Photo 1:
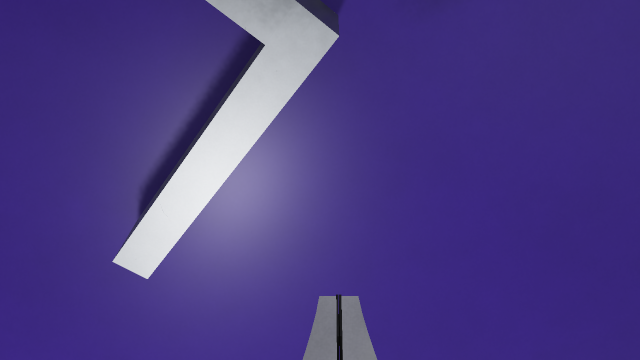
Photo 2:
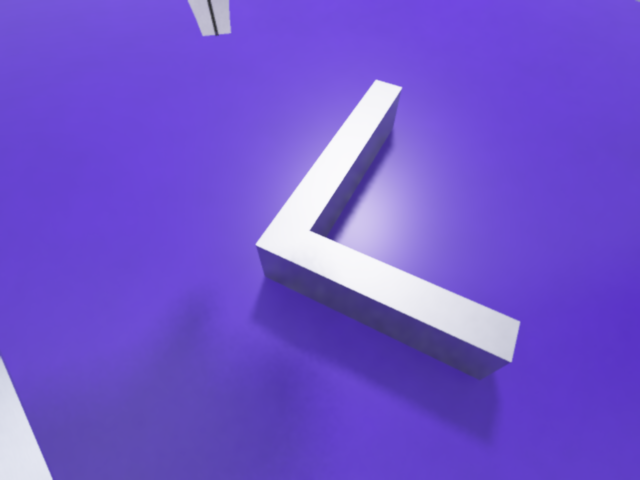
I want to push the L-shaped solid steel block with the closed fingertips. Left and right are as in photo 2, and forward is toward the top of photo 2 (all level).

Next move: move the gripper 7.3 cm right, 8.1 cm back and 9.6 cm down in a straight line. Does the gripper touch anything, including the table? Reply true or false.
true
